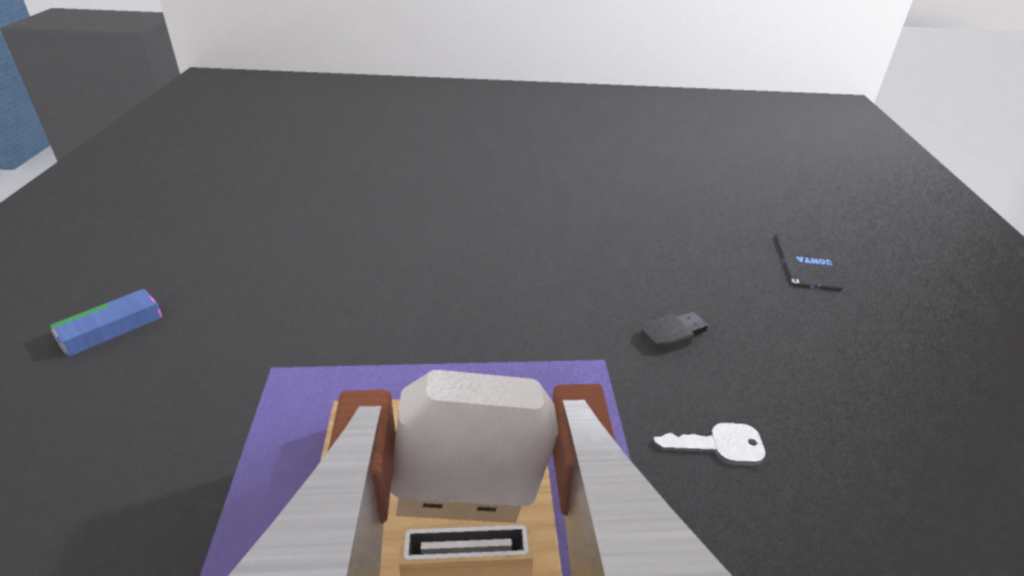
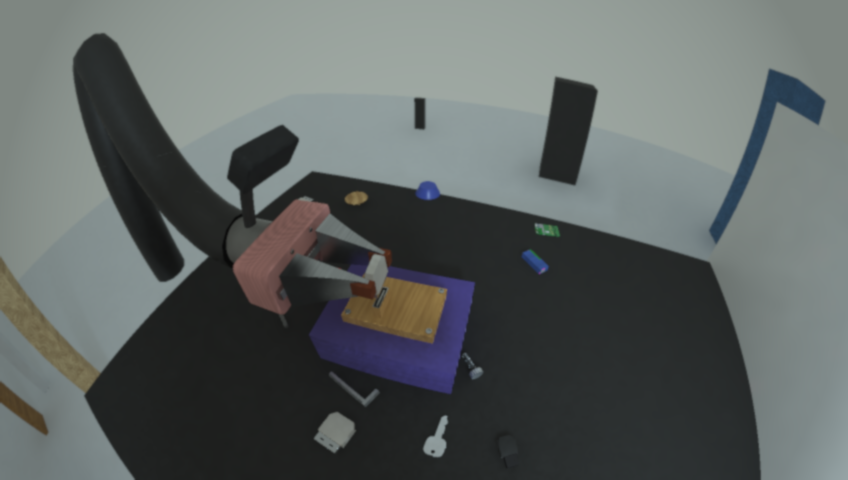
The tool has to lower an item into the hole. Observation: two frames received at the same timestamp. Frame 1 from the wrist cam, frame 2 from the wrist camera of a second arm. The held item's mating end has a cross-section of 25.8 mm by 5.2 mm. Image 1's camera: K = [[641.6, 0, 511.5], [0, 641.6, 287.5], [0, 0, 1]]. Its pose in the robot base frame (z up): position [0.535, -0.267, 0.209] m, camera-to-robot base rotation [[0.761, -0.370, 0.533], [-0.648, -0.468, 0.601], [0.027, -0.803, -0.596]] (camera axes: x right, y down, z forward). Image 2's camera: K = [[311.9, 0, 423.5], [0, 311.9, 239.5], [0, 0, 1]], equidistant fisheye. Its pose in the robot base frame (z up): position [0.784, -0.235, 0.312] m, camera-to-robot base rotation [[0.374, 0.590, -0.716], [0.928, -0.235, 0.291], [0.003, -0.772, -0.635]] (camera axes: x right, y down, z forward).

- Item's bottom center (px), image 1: (456, 509)
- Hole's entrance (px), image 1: (466, 541)
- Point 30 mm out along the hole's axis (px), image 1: (464, 457)
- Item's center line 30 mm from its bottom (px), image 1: (479, 415)
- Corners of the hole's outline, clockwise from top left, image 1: (409, 533), (522, 528), (524, 550), (408, 555)
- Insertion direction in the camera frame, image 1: [-0.03, 0.80, 0.60]
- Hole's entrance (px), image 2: (380, 297)
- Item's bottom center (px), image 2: (379, 287)
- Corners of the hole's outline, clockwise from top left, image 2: (382, 287), (387, 288), (378, 307), (373, 306)
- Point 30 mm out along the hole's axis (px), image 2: (377, 276)
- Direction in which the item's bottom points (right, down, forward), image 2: [0.04, 0.66, 0.75]
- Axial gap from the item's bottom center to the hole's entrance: 12.8 mm
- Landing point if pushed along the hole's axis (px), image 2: (381, 295)
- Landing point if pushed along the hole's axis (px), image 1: (458, 543)
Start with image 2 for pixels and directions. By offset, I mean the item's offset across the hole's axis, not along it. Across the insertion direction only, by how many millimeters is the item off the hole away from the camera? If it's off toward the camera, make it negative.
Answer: +1.8 mm
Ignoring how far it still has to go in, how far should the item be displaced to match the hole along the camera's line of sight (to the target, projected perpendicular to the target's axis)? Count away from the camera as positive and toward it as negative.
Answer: -1.8 mm
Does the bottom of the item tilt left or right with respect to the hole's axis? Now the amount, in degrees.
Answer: Right, 4 degrees
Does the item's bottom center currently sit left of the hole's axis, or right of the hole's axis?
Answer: Right
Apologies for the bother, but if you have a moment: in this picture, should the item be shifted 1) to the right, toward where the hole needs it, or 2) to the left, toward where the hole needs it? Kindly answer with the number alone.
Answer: 2
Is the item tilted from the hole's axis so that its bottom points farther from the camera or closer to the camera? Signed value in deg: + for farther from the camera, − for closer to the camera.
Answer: 8
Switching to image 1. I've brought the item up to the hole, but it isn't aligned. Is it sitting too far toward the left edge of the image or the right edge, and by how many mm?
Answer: The left edge, 1.9 mm
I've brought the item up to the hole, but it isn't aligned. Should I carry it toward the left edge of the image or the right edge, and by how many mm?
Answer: The right edge, 1.9 mm
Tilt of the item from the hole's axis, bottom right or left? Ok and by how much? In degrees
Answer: Left, 9 degrees
